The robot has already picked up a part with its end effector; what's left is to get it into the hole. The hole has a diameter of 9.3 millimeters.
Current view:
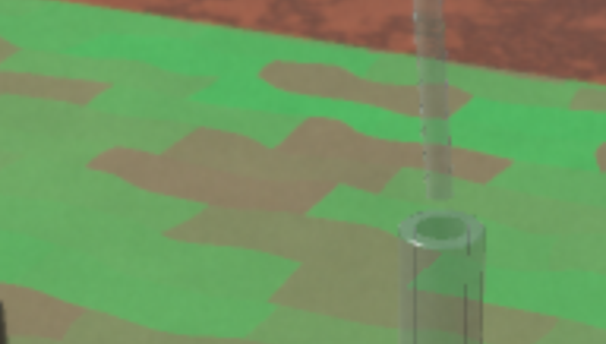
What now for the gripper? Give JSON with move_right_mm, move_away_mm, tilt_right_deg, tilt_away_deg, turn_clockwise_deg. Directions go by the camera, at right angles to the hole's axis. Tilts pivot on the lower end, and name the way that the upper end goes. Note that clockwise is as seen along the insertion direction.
{"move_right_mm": 0.4, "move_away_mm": -4.4, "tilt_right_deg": 3, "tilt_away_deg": 6, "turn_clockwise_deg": 0}
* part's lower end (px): (439, 193)
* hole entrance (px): (441, 227)
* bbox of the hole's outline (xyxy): [415, 215, 468, 239]
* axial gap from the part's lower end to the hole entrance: 4.4 mm
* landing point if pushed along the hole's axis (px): (439, 216)
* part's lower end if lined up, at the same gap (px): (442, 204)
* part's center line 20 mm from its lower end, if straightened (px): (440, 87)
